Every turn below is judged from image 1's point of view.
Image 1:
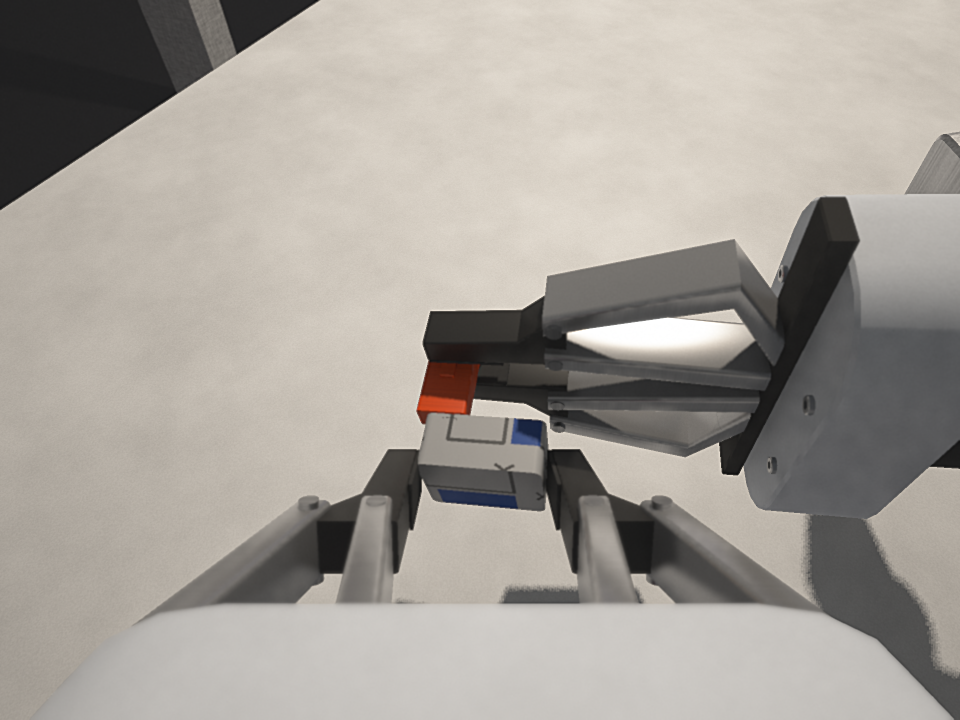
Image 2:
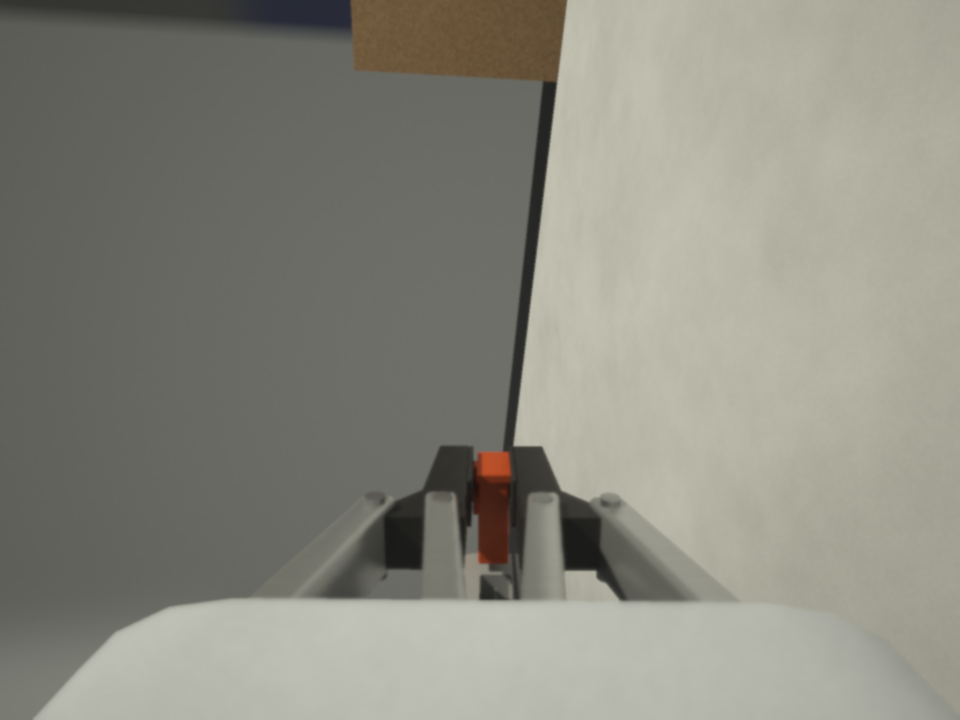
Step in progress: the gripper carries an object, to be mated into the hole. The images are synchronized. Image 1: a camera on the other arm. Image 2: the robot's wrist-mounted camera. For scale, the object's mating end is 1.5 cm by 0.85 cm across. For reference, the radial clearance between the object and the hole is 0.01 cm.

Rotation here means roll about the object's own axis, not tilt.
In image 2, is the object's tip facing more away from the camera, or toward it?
Away
